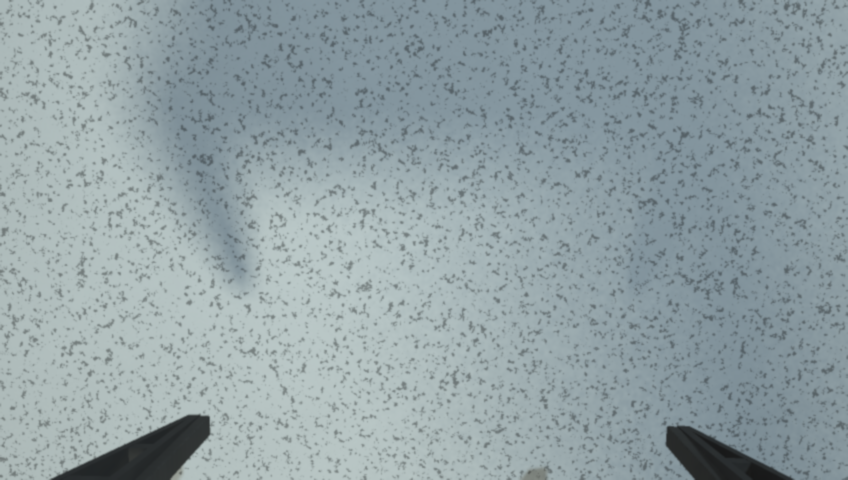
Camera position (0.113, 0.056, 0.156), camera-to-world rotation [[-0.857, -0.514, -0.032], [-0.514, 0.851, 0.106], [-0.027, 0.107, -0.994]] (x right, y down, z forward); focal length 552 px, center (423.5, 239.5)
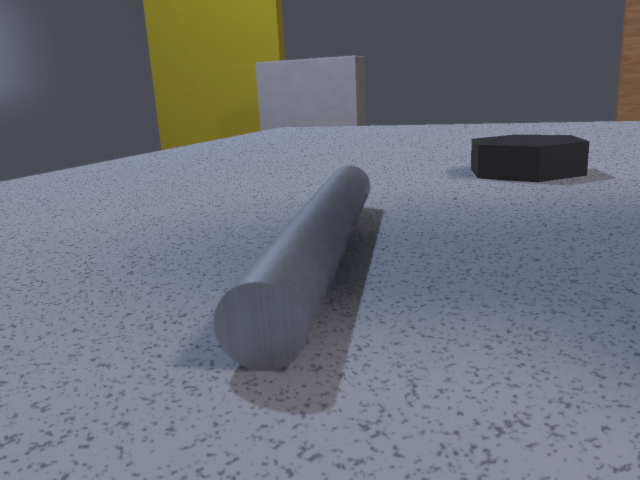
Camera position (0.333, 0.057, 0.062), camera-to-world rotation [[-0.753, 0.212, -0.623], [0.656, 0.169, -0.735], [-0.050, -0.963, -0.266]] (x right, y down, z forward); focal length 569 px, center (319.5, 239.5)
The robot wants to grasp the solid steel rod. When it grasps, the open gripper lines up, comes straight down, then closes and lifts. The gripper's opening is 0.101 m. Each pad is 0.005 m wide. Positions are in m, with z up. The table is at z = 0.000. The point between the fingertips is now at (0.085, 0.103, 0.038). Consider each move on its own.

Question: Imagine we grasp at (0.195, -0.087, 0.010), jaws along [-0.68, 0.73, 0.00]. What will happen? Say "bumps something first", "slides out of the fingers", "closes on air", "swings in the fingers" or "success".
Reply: success

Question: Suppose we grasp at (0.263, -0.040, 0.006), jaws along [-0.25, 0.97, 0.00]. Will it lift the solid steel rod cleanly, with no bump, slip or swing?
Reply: No.

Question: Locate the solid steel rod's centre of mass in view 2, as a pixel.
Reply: (322, 229)

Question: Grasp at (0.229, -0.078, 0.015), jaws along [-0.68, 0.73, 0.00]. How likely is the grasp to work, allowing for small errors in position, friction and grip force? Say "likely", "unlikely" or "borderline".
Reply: borderline

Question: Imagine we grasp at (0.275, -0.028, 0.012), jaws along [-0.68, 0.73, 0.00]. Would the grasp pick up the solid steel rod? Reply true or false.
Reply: false

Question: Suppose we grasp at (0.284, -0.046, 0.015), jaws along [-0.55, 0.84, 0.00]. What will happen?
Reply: The fingers miss it, and close on air.
